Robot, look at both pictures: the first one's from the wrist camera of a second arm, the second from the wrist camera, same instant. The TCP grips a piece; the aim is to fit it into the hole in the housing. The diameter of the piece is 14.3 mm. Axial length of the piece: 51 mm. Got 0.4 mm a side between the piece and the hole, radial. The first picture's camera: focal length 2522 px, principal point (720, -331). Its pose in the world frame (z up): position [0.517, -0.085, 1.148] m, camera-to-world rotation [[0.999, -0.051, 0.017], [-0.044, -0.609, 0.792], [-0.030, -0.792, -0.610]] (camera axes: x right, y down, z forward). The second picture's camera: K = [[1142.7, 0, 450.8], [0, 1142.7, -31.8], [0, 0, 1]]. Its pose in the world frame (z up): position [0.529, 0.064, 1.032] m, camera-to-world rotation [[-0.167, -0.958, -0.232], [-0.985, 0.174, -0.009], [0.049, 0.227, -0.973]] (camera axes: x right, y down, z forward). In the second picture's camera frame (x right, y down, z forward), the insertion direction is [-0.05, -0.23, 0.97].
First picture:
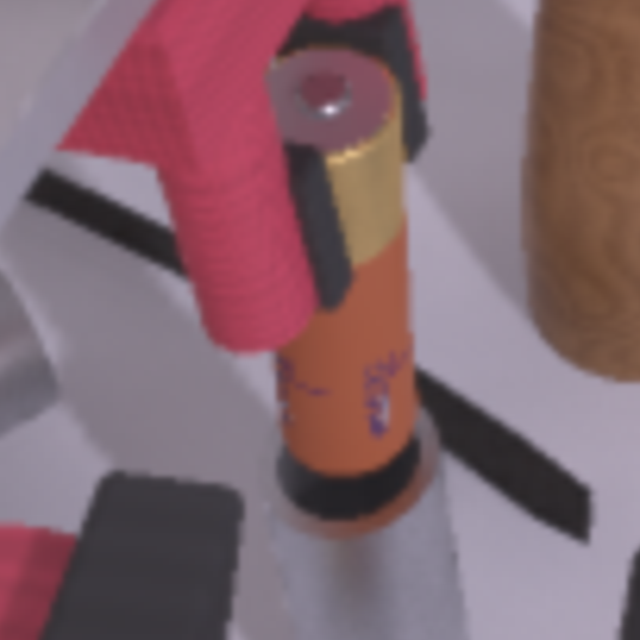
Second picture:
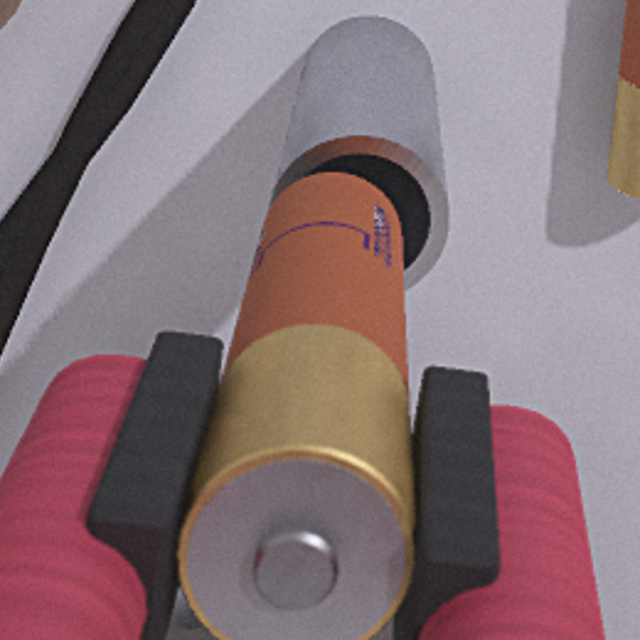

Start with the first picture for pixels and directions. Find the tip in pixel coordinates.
(348, 417)
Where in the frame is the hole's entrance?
(348, 458)
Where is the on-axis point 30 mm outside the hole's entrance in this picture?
(311, 275)
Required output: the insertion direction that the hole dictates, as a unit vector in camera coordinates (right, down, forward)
[0.03, 0.79, 0.61]
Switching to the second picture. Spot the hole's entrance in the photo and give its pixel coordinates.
(359, 220)
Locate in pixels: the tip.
(332, 238)
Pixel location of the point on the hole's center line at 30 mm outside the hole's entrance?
(348, 386)
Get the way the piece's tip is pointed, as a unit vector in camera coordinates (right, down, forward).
[-0.06, -0.15, 0.99]
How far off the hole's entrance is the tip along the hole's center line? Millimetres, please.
3.5 mm
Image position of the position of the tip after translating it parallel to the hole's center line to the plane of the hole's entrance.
(333, 223)
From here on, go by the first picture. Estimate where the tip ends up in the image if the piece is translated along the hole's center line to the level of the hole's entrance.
(352, 437)
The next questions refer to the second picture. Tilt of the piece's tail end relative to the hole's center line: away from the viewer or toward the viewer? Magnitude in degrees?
toward, 5°
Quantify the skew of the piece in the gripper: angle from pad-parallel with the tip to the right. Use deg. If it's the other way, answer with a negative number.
-1
